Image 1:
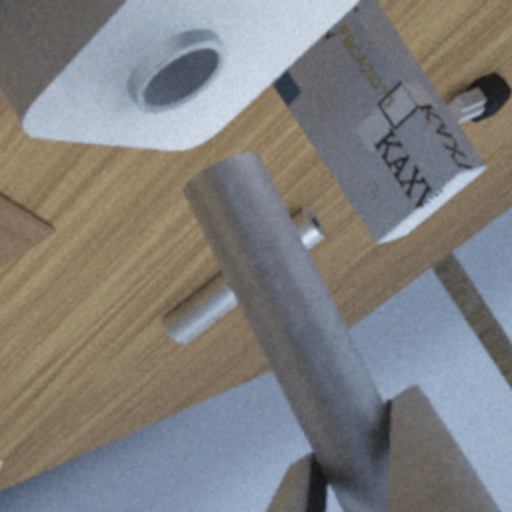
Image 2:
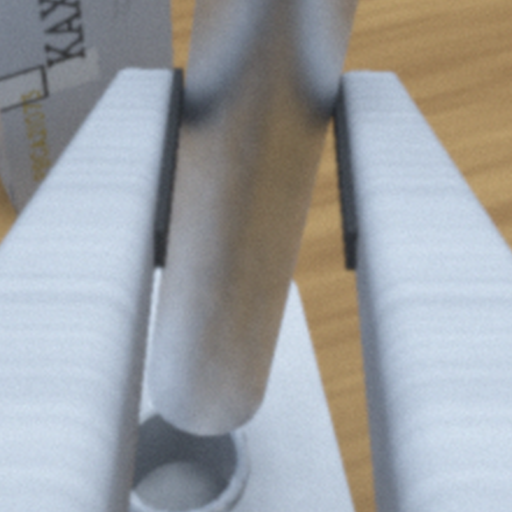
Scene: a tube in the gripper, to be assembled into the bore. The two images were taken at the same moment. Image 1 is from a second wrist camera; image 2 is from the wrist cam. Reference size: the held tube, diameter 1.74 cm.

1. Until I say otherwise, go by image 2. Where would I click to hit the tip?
x=206, y=381

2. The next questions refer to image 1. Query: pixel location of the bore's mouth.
x=183, y=80

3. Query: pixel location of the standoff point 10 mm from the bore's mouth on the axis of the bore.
x=210, y=121

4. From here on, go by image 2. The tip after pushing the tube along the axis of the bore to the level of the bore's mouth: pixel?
x=208, y=449

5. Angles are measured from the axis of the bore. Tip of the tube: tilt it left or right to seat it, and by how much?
Right by 6°

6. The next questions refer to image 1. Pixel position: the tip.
x=221, y=175

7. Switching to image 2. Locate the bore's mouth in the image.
x=180, y=456

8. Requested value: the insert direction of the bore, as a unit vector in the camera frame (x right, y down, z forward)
[-0.02, 0.70, 0.71]

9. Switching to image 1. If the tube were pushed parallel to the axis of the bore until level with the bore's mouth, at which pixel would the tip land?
x=169, y=95

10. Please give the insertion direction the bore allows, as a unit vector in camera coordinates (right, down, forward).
[-0.55, -0.84, 0.03]

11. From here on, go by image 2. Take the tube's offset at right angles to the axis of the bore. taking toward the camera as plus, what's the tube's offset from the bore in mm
-0.9 mm

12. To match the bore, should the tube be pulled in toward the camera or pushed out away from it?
Pulled in

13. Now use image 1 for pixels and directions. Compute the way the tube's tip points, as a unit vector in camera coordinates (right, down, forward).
[-0.45, -0.89, 0.01]

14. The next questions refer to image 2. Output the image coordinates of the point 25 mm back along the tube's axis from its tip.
x=224, y=282

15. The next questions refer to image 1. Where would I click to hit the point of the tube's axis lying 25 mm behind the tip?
x=277, y=285

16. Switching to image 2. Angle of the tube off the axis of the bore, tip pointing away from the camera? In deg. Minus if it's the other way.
1

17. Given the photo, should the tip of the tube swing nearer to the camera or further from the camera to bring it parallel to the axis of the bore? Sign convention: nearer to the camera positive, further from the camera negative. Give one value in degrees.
1

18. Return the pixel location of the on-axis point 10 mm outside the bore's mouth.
x=178, y=423

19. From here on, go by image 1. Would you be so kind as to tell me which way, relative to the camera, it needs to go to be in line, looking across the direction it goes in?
Toward the camera

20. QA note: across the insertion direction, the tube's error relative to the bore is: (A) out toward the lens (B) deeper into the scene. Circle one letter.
B
